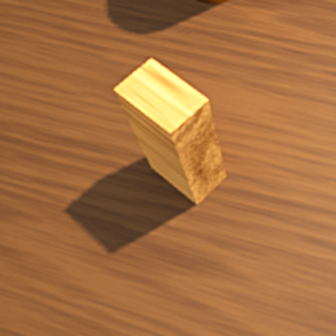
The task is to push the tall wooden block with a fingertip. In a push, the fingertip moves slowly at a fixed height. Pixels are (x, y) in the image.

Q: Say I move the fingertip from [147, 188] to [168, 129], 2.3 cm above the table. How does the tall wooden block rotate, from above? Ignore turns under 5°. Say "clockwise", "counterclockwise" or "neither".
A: clockwise
